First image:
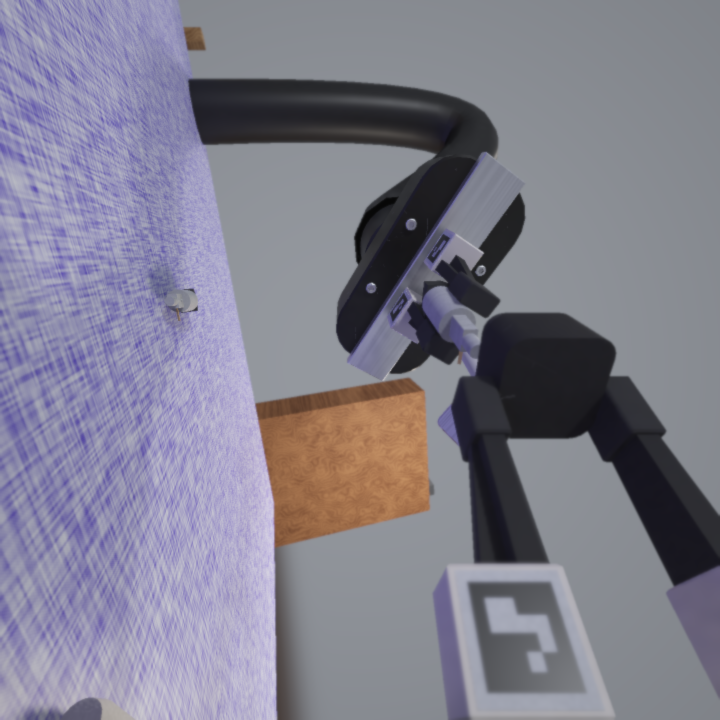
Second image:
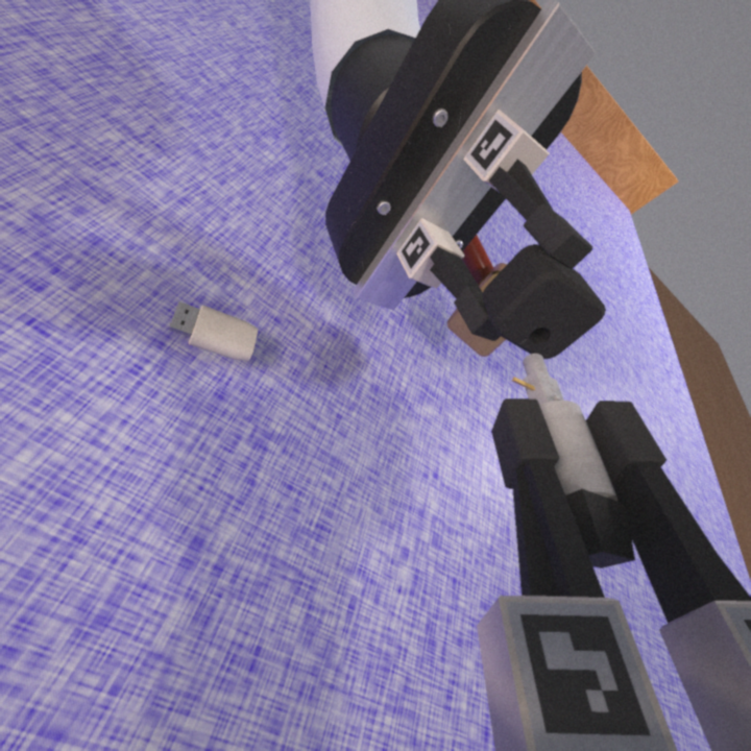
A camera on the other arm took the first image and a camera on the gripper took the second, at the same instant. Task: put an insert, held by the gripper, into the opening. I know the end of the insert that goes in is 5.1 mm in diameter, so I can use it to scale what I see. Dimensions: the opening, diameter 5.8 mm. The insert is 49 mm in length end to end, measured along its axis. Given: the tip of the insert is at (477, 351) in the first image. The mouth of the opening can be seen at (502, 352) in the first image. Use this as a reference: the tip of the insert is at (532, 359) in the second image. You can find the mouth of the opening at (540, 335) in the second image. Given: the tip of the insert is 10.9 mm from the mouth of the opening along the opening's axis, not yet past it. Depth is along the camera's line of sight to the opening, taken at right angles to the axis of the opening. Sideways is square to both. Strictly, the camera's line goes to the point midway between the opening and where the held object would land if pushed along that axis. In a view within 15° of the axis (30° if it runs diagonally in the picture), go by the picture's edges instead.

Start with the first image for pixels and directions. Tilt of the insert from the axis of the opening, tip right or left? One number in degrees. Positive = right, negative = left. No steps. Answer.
+2
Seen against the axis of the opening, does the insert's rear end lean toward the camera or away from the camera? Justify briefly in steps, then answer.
Tip at (477, 351)
30 mm back along its center line: (445, 311)
If it were straight, that would be at (453, 317)
The difference has a component of 10.2 px toward the camera
At about 2.56 px/mm, that's 10.2 / 2.56 = 4.0 mm
Its rear end leans asin(4.0 / 30) = 8° that way, so its tip points away from the camera
=> toward
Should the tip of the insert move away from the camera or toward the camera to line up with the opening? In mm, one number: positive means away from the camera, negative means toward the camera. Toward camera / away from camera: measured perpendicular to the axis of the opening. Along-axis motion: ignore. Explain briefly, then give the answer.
Tip at (477, 351), opening at (502, 352)
Gap along the axis ≈ 10.9 mm
Pushed straight in, it lands at (489, 368)
Its miss has a component of 5.8 px away from the camera
Scale that way ≈ 3.32 px/mm
Offset = 5.8 / 3.32 = 1.7 mm
=> -1.7
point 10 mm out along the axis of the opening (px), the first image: (490, 338)
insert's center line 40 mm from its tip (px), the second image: (584, 510)
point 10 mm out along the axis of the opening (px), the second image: (551, 358)
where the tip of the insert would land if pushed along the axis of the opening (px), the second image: (521, 335)
